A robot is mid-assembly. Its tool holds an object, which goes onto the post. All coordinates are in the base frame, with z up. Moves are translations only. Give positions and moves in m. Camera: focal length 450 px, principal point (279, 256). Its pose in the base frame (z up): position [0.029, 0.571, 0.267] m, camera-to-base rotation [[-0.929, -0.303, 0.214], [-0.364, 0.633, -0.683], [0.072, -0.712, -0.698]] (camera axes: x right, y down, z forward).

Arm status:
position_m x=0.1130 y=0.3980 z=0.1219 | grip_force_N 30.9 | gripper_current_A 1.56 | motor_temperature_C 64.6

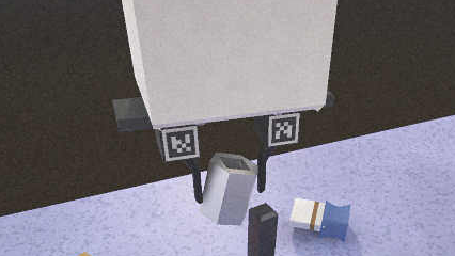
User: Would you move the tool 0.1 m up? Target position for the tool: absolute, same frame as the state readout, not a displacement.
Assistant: x=0.1130 y=0.3980 z=0.2219
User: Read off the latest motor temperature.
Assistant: 64.6 C
